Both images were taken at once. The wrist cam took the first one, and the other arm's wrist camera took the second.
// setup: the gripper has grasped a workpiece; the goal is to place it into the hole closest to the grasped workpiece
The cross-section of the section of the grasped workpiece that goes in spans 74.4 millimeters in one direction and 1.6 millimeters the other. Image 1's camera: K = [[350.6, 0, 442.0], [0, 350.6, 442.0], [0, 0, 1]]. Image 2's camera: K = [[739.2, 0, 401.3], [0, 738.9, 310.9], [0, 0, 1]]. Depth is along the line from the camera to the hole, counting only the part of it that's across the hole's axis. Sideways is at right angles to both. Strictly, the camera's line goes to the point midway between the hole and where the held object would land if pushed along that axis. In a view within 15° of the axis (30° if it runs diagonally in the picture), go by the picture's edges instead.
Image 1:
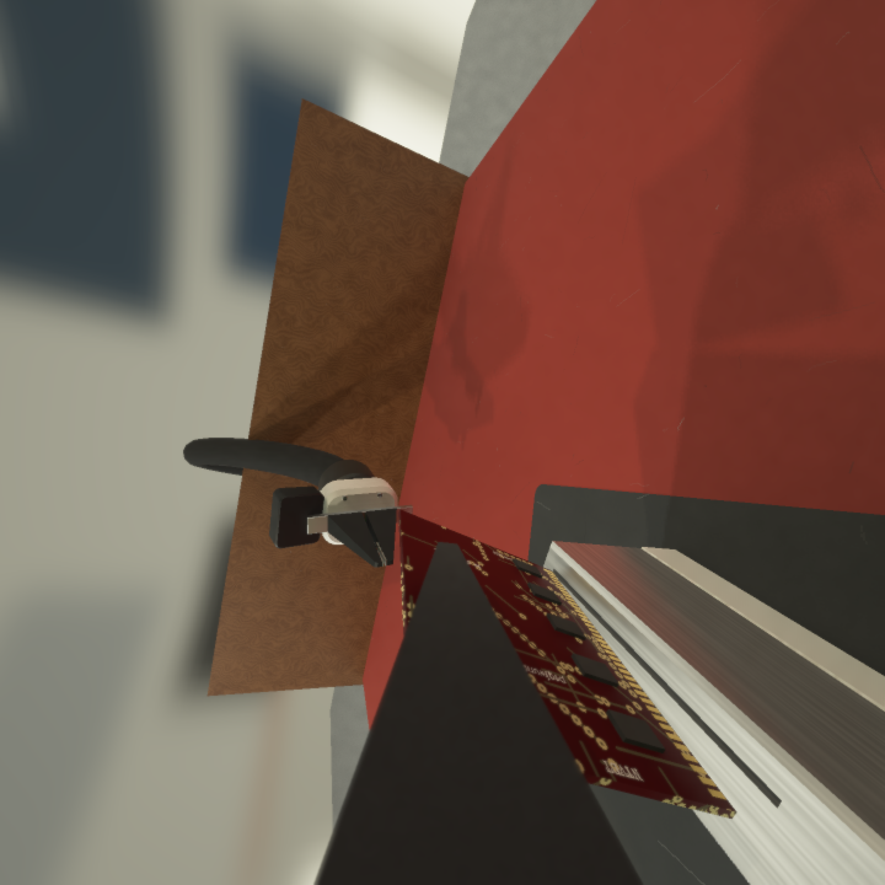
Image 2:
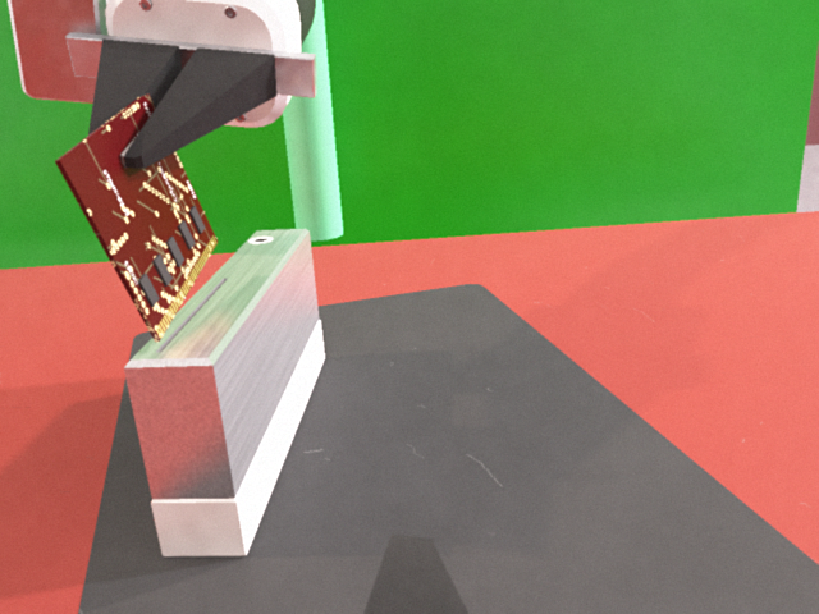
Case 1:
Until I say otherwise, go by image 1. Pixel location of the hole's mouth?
(628, 648)
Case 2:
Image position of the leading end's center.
(608, 649)
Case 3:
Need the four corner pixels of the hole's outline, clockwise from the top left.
(555, 570), (774, 793), (770, 801), (553, 574)
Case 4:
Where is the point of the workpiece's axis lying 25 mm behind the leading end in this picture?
(534, 622)
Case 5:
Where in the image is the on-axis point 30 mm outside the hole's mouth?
(542, 652)
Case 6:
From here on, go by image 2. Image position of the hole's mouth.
(196, 310)
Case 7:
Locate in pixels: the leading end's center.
(190, 286)
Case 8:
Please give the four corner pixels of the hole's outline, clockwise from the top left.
(222, 279), (227, 278), (162, 350), (156, 350)
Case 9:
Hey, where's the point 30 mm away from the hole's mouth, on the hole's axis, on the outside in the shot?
(182, 231)
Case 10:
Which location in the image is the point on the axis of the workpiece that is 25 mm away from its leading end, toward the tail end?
(159, 226)
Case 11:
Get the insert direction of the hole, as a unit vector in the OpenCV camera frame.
[0.06, 0.93, 0.35]
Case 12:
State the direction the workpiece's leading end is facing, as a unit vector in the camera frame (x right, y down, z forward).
[0.29, 0.83, 0.48]
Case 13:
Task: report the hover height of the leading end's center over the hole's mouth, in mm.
8.9
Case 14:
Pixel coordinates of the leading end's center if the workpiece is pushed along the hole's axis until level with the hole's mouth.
(194, 309)
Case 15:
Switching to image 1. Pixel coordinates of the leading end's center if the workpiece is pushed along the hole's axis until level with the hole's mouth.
(632, 647)
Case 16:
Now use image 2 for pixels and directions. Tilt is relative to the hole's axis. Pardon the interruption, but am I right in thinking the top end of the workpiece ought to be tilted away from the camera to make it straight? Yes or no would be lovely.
Yes
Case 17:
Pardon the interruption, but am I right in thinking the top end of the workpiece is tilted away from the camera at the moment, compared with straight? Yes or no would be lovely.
No
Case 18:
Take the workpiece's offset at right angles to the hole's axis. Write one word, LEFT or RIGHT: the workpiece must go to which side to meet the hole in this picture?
RIGHT
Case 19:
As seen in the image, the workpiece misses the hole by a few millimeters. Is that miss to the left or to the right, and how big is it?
To the left, 0.6 mm
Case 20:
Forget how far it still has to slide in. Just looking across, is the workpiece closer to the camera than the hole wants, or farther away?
farther away
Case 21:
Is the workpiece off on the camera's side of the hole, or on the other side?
the other side
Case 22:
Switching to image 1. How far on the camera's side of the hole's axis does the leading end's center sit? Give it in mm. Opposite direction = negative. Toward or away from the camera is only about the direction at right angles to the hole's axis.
1.6
